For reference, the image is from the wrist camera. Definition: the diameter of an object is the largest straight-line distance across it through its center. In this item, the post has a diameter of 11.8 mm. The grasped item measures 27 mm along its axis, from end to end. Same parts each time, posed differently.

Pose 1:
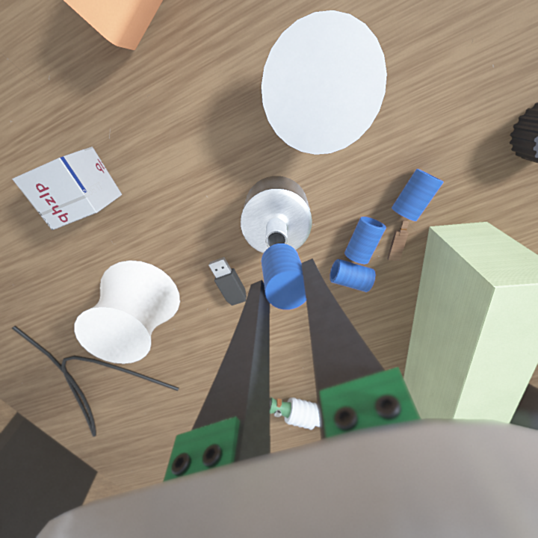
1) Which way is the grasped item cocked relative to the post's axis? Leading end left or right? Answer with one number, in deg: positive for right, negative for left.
-6
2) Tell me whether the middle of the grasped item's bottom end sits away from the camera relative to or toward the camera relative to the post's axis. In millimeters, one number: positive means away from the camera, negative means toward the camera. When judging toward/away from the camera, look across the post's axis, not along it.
-1
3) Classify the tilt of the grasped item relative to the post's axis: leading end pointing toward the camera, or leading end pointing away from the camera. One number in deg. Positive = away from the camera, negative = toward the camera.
+3
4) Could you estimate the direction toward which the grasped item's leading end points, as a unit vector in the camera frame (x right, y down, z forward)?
[-0.08, -0.47, 0.88]

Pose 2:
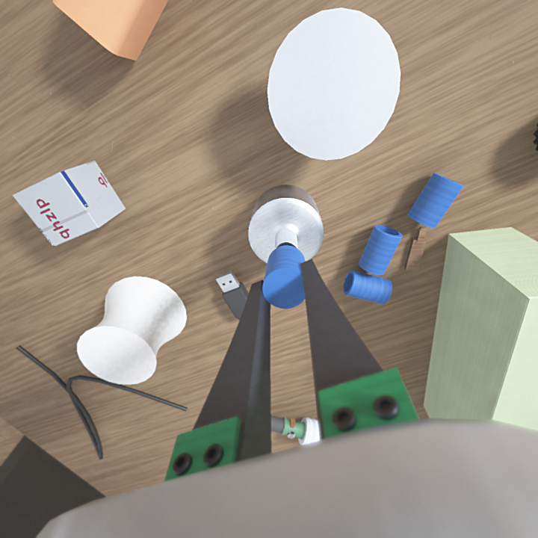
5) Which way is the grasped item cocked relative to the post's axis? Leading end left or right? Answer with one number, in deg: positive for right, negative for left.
+2
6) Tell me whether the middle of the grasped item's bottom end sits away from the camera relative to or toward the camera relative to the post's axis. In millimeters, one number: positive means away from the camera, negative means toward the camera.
0
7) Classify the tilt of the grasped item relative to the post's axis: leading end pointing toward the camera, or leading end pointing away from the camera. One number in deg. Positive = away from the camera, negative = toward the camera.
+5
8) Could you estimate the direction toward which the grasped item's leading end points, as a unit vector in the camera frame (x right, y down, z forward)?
[0.07, -0.39, 0.92]

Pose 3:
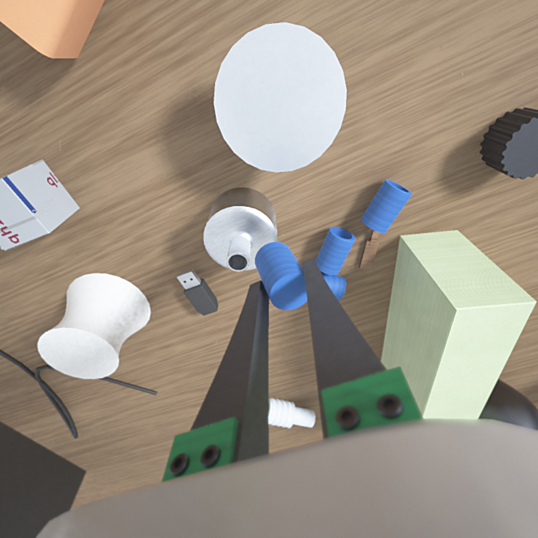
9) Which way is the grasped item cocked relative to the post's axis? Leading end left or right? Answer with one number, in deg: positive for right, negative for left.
-14
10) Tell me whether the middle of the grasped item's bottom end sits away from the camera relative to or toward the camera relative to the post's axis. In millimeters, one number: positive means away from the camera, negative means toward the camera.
-11
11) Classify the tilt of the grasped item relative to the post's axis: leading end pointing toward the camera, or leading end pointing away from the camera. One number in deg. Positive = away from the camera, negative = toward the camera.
+3
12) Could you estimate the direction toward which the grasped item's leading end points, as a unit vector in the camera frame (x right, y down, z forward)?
[-0.26, -0.52, 0.81]

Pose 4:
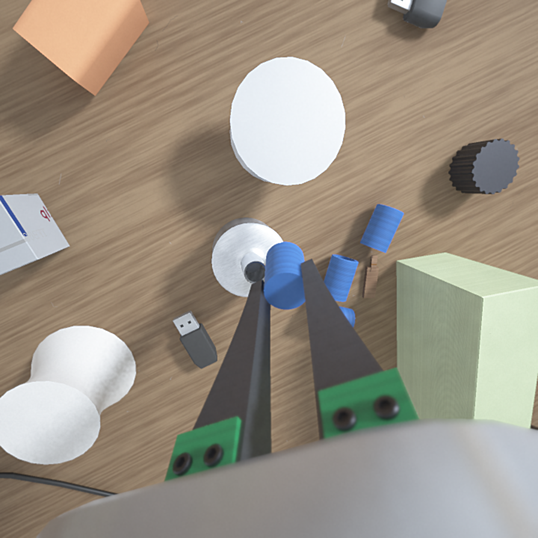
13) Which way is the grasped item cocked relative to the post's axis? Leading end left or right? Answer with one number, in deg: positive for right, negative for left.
+10
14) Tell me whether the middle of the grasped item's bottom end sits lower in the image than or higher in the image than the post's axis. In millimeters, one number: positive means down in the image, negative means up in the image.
-8
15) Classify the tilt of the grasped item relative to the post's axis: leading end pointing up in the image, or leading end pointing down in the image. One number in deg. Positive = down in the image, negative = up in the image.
-15
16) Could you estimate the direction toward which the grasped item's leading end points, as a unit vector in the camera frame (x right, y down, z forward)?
[0.02, -0.51, 0.86]

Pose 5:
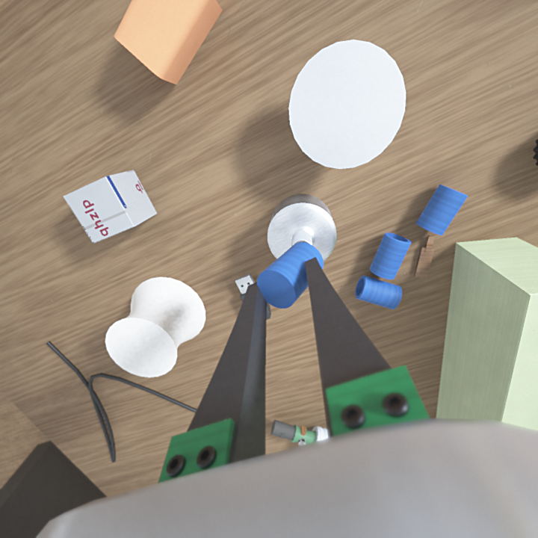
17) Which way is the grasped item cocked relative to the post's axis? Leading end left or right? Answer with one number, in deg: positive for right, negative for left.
+28
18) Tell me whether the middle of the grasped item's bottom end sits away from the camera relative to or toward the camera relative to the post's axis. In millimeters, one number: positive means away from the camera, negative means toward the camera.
-6
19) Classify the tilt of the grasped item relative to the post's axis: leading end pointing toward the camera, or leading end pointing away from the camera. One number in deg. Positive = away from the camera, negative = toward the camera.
-6
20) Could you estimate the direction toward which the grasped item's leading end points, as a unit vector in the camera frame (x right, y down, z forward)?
[0.53, -0.46, 0.71]
